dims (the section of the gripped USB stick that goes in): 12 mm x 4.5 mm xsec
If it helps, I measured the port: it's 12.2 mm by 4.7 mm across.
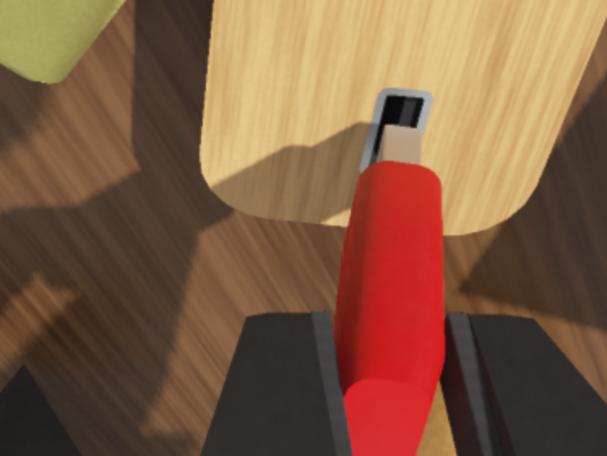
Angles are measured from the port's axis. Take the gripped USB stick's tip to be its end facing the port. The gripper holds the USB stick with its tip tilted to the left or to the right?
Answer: The tip is tilted to the right.
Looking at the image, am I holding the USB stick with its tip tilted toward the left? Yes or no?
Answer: No
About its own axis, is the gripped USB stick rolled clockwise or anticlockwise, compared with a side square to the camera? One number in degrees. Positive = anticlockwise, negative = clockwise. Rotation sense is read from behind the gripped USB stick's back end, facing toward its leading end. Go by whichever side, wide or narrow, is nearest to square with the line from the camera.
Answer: -9
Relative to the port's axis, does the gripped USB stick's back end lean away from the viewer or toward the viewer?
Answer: toward
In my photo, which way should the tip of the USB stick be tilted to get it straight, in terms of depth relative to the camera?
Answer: Toward the camera
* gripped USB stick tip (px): (393, 169)
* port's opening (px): (395, 135)
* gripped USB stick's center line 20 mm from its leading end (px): (388, 258)
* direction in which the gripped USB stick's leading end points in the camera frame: [0.22, -0.63, 0.74]
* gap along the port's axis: 5.9 mm
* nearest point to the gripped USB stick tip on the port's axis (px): (396, 165)
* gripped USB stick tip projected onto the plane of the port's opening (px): (392, 139)
